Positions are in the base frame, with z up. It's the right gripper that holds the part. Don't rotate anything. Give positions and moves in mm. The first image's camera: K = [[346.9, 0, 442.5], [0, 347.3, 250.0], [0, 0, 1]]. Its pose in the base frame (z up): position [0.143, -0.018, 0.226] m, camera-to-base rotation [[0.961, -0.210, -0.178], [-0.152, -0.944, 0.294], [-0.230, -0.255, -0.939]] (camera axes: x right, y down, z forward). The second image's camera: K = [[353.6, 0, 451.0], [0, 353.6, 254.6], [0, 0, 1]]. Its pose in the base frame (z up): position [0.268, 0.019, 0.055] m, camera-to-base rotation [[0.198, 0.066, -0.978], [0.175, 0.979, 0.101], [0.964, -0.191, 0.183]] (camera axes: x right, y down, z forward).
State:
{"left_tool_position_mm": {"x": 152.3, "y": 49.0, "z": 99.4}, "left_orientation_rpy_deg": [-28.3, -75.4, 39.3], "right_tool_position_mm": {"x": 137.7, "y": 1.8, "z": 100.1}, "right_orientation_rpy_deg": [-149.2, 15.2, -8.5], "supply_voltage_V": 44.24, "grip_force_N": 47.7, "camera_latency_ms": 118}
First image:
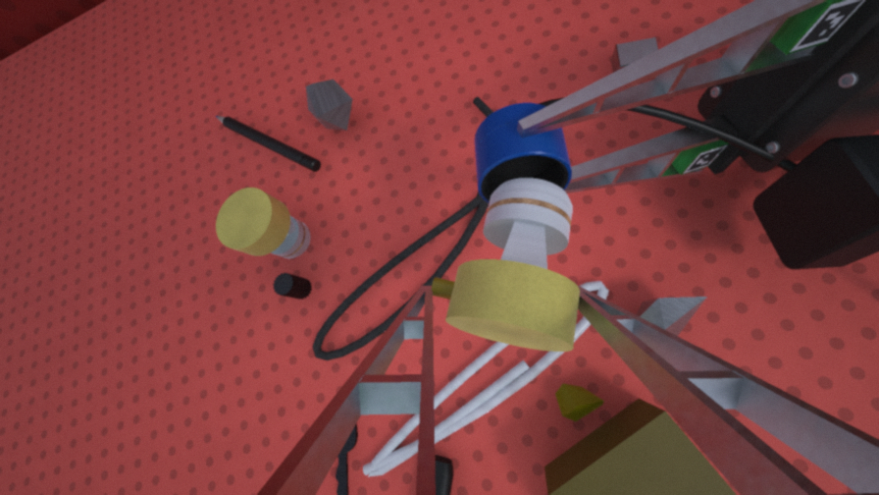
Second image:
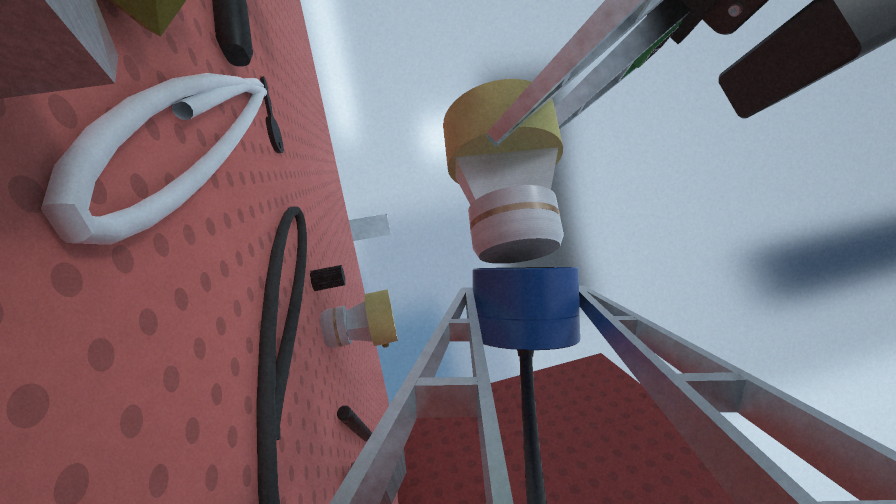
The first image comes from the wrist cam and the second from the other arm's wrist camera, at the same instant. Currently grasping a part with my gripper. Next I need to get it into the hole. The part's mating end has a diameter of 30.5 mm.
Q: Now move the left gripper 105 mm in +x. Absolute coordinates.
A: {"x": 257.3, "y": 49.0, "z": 99.4}
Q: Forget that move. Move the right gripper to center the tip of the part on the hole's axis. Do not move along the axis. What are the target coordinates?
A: {"x": 135.6, "y": 2.5, "z": 102.6}
